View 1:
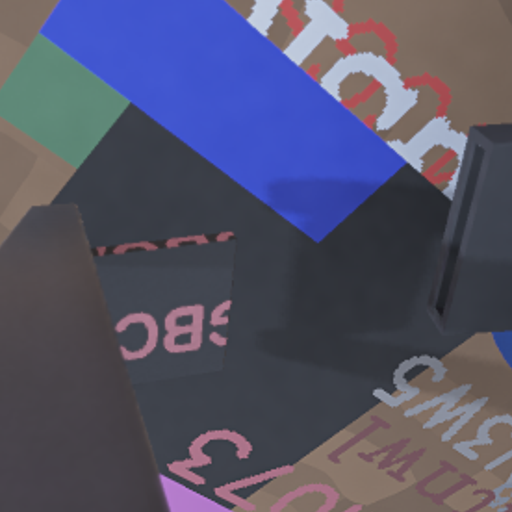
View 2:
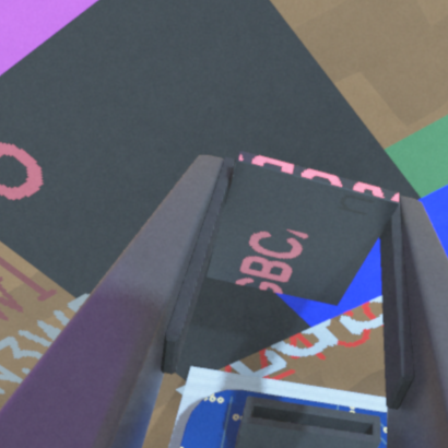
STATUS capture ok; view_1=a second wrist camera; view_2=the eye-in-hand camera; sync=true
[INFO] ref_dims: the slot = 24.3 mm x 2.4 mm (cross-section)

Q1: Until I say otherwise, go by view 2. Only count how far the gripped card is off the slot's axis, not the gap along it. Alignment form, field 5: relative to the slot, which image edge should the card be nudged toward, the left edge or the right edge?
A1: Right edge
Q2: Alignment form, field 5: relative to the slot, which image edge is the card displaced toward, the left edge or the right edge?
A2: Left edge
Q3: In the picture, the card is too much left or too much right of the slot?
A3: Too much left
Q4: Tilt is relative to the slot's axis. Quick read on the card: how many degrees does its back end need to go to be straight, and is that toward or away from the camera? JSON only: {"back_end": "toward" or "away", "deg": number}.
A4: {"back_end": "away", "deg": 12}
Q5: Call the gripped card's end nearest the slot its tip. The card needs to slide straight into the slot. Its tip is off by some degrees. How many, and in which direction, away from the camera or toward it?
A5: 12 degrees, away from the camera.
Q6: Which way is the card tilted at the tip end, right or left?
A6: Left
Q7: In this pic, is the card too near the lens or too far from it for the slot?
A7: Too far
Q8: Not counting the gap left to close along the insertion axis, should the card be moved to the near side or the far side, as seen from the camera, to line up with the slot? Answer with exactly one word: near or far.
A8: near
